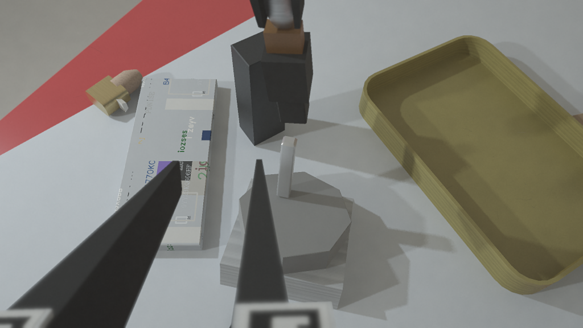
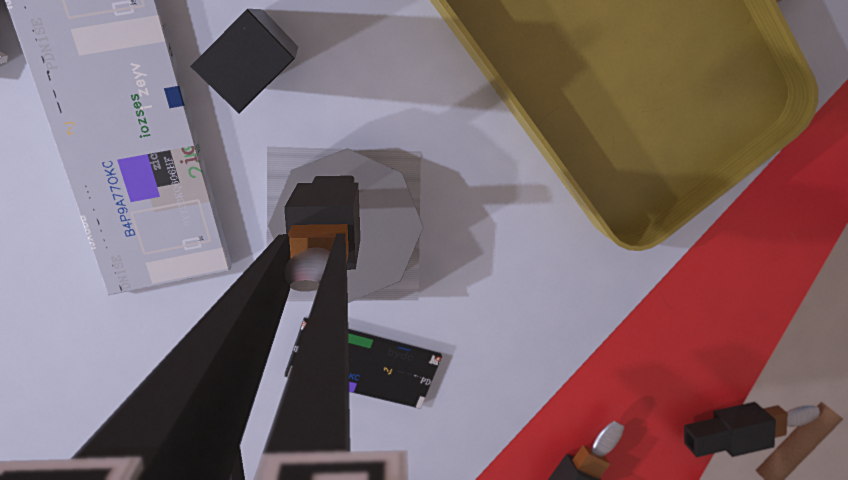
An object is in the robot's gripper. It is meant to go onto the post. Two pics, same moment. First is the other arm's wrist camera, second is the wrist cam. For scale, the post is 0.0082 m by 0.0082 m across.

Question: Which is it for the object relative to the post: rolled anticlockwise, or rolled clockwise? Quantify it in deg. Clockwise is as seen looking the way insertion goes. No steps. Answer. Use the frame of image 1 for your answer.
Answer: 3° anticlockwise
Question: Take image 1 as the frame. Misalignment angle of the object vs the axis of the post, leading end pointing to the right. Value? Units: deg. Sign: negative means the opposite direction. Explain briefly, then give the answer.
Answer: Leading end at [295, 113]
50 mm back along its center line: [285, 43]
If it were straight, that would be at [304, 26]
The difference has a component of 17.2 px to the left
At about 2.19 px/mm, that's 17.2 / 2.19 = 7.9 mm
Its back end leans asin(7.9 / 50) = 9° that way, so its leading end points to the right
Final answer: 9
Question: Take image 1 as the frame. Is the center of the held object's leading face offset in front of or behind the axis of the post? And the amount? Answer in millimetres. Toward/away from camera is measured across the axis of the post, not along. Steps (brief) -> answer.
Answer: Leading end at [295, 113], post at [289, 139]
Gap along the axis ≈ 17.9 mm
Pushed straight on, it lands at [292, 138]
Its miss has a component of 1.7 px away from the viewer
Scale that way ≈ 1.13 px/mm
Offset = 1.7 / 1.13 = 1.5 mm
Final answer: 1.5 mm behind
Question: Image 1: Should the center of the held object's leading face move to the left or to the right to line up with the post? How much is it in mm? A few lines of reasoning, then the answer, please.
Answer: Leading end at [295, 113], post at [289, 139]
Gap along the axis ≈ 17.9 mm
Pushed straight on, it lands at [292, 138]
Its miss has a component of 2.5 px to the right
Scale that way ≈ 1.76 px/mm
Offset = 2.5 / 1.76 = 1.4 mm
Final answer: 1.4 mm left
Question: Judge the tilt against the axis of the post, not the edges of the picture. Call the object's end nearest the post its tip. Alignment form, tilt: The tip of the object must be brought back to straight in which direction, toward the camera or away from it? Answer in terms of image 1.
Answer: The tip must be brought back 16° toward the camera.
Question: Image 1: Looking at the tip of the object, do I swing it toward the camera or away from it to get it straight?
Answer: Toward
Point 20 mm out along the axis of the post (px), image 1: [292, 111]
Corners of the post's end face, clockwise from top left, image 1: [285, 135], [295, 137], [293, 143], [283, 142]
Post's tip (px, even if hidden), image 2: [329, 199]
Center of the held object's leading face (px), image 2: [335, 194]
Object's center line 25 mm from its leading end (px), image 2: [328, 215]
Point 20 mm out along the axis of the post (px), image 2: [331, 199]
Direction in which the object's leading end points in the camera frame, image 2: [-0.04, -0.33, 0.94]
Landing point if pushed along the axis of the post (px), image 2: [333, 195]
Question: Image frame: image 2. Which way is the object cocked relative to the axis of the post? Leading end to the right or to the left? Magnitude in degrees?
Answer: 7° right
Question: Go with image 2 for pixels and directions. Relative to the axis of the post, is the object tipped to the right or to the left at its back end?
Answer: Left
